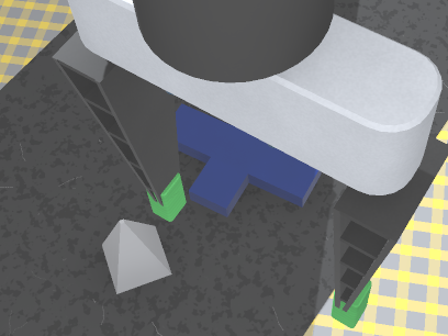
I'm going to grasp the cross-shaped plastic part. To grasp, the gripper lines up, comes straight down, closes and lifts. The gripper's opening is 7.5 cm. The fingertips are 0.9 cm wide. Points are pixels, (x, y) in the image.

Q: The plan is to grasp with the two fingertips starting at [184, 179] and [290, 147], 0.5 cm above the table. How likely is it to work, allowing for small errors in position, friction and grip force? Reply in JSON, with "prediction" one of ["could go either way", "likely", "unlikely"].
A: {"prediction": "likely"}
